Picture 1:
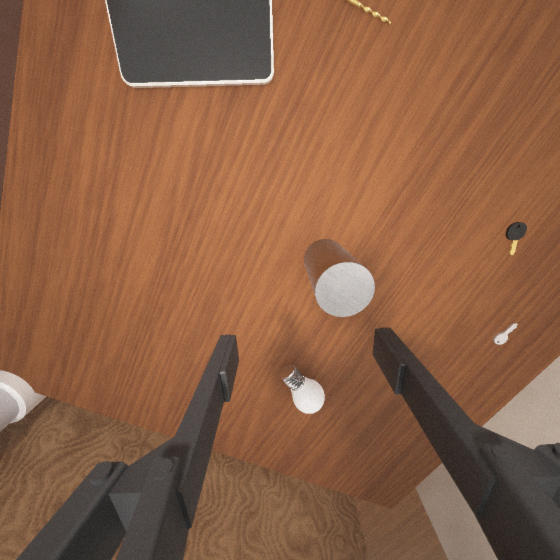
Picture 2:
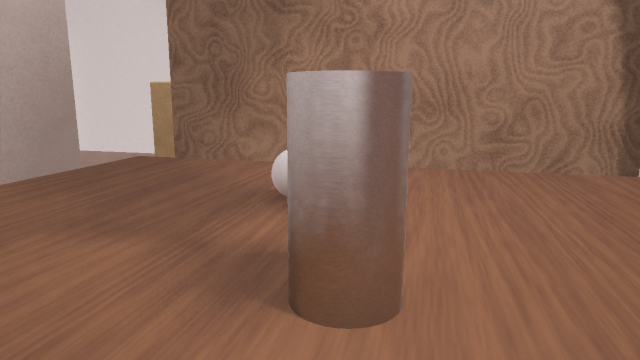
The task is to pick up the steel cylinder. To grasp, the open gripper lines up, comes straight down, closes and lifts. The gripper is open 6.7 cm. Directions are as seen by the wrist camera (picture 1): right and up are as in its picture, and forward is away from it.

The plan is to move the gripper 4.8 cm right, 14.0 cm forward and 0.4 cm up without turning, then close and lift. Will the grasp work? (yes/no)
no
